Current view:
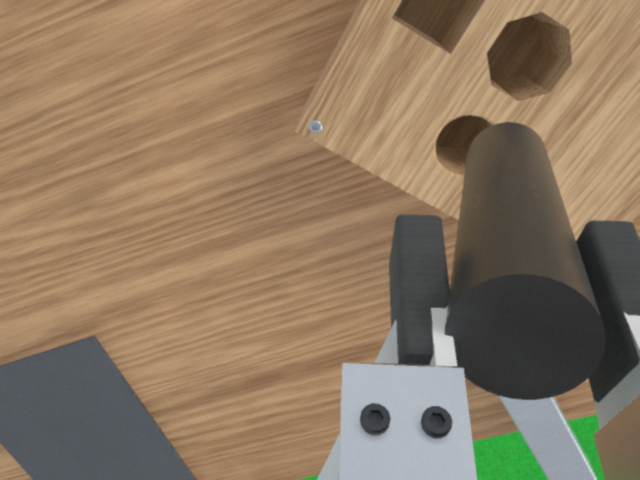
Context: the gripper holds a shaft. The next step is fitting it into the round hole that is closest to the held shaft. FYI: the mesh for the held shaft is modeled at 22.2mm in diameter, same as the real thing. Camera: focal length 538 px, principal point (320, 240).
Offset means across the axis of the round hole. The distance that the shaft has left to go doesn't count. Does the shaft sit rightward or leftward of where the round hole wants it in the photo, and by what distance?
Rightward, 2.4 mm
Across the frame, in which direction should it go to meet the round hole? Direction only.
left
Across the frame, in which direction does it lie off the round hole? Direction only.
right
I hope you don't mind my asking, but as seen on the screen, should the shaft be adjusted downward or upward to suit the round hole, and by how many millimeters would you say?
Downward, 8.8 mm
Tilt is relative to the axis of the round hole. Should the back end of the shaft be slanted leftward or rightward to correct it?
It should be slanted rightward.
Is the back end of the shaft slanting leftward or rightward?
It slants leftward.
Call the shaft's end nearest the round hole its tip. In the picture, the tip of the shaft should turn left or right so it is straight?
left
